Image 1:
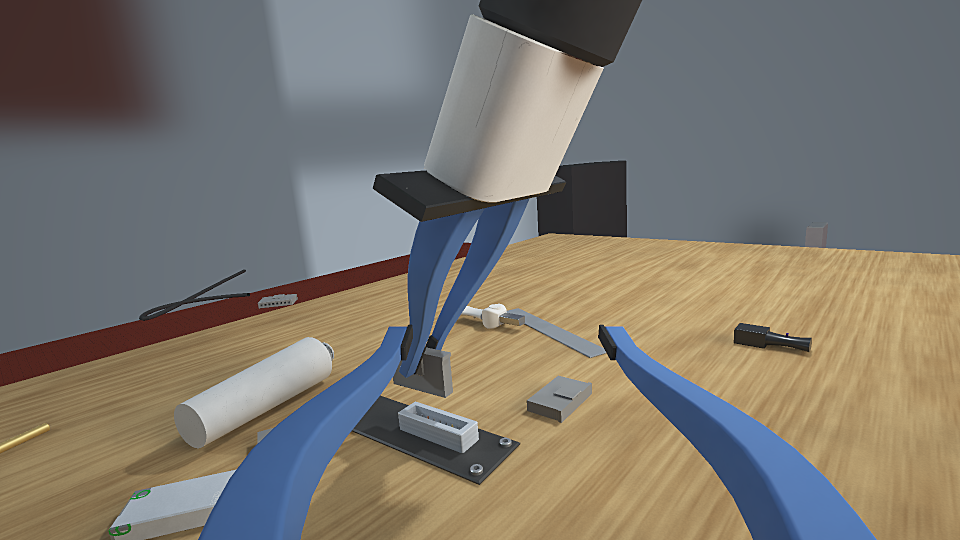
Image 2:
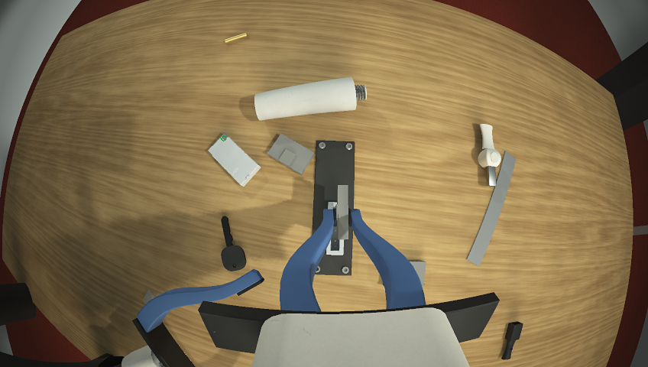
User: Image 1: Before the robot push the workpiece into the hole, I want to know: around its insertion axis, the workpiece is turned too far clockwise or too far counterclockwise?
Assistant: Too far counterclockwise
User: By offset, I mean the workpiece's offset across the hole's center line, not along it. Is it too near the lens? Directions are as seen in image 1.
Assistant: No
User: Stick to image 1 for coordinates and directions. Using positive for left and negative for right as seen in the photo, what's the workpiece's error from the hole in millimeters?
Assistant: +6 mm
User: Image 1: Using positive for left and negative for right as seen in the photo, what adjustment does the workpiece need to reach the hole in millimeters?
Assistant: -6 mm
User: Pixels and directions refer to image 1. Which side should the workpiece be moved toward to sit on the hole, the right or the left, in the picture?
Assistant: right
